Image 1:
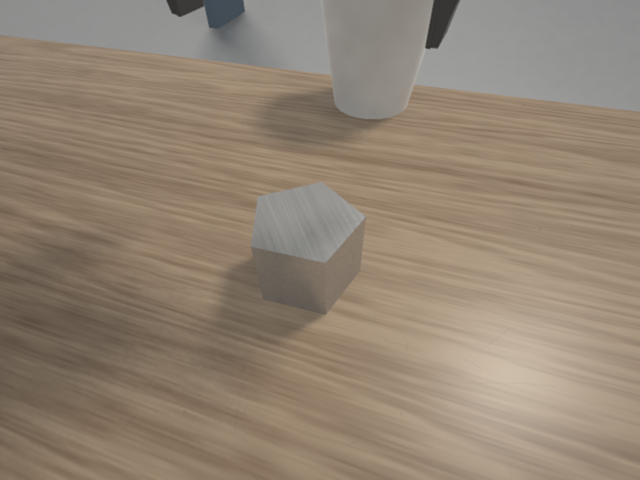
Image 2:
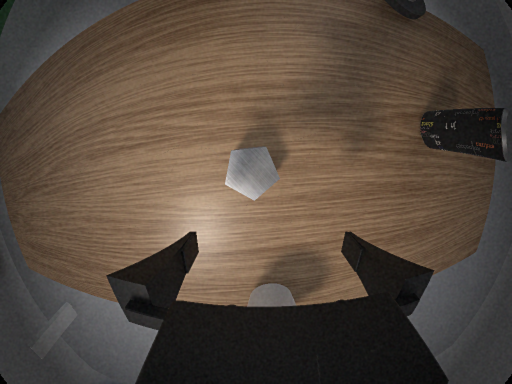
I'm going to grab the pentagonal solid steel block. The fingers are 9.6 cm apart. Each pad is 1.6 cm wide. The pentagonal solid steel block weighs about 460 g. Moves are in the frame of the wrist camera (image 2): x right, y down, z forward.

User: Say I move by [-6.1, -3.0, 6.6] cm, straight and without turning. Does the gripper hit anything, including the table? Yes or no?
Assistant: Yes

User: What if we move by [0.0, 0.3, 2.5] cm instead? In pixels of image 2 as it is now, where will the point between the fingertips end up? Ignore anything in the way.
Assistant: [269, 239]

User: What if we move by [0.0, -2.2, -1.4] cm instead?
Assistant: [274, 211]

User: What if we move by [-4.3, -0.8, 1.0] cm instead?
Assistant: [208, 228]

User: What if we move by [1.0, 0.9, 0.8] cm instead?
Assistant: [285, 253]
